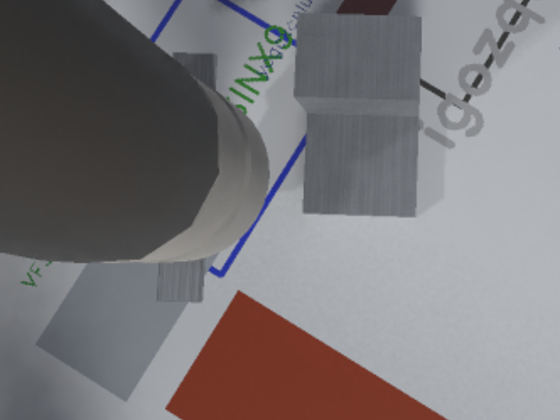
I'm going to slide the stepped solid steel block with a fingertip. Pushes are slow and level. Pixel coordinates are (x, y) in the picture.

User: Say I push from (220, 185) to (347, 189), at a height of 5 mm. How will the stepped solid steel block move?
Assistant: It slides, and turns counterclockwise by about 25° (seen from above).
